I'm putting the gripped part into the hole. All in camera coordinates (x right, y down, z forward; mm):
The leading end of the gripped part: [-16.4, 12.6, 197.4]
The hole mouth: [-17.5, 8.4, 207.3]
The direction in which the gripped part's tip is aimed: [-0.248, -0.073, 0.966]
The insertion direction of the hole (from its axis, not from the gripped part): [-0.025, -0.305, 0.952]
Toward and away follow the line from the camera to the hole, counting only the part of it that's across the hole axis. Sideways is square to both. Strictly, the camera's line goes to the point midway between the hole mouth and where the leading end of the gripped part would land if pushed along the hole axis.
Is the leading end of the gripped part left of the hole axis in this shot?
No
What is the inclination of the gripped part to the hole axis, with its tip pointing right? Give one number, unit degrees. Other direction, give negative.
-11
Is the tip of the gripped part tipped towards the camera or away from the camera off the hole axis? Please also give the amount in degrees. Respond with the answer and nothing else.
Away, 15°
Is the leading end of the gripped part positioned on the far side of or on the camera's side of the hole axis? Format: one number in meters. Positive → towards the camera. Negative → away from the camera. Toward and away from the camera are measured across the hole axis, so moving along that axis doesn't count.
-0.0008
